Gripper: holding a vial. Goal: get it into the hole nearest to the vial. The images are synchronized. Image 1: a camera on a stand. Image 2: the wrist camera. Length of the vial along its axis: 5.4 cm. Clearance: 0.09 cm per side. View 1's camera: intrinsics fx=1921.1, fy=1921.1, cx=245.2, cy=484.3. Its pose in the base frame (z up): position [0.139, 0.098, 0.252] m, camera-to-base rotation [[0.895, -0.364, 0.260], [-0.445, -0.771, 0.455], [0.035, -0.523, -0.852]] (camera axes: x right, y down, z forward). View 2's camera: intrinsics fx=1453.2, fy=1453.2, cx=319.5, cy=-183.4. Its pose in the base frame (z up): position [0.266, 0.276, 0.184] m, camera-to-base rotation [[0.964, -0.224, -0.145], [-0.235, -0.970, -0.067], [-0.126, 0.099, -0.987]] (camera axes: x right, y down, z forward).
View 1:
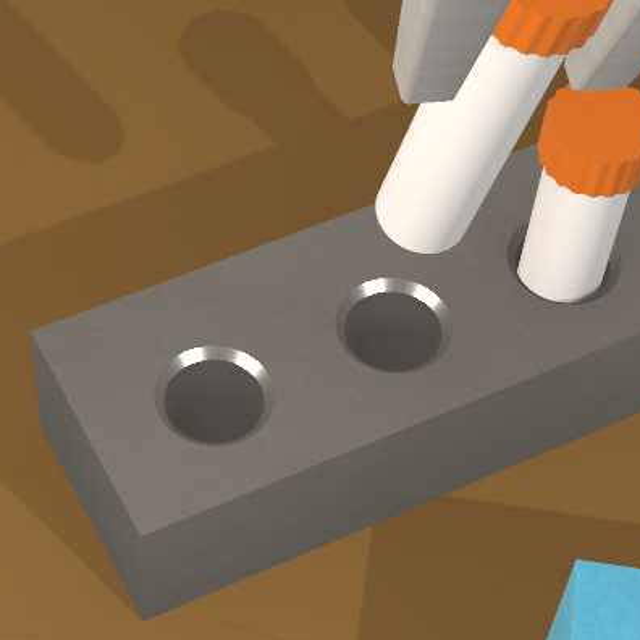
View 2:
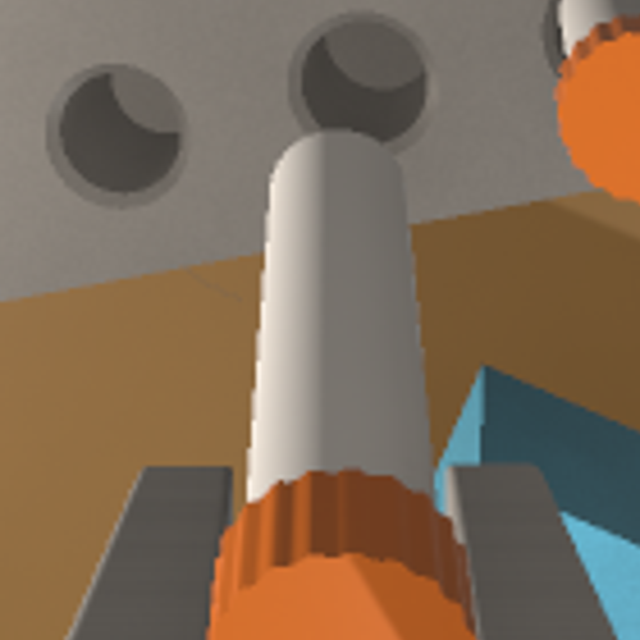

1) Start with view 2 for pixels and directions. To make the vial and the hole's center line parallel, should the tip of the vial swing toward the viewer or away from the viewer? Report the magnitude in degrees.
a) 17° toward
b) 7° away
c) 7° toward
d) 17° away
b

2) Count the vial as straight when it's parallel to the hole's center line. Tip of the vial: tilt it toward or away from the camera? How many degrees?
Away, 7°

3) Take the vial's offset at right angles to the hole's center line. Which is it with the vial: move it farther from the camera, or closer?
Move it closer to the camera, 1.6 mm.

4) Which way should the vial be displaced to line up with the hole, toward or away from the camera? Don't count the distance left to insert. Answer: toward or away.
toward

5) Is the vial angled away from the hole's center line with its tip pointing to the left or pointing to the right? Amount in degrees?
left, 9°

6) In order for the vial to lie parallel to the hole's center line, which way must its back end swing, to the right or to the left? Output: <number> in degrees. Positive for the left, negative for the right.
9
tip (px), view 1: (419, 215)
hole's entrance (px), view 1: (394, 325)
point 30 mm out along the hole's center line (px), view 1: (416, 191)
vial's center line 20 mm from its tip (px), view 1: (462, 133)
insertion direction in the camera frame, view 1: [-0.03, 0.52, 0.85]
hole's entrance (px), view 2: (362, 86)
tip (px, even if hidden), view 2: (338, 186)
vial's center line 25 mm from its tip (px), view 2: (339, 351)
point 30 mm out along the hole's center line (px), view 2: (331, 178)
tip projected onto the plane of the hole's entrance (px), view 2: (365, 102)
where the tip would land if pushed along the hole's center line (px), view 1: (399, 334)
